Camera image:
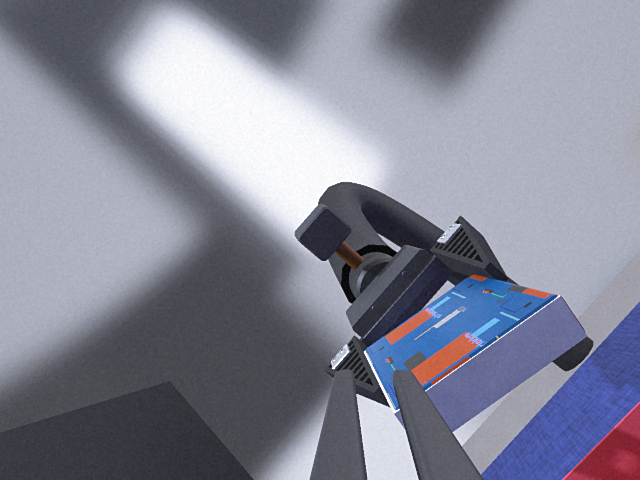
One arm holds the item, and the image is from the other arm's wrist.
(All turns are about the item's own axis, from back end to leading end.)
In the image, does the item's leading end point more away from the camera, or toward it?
Toward

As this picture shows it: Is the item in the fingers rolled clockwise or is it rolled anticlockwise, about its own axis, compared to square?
Clockwise
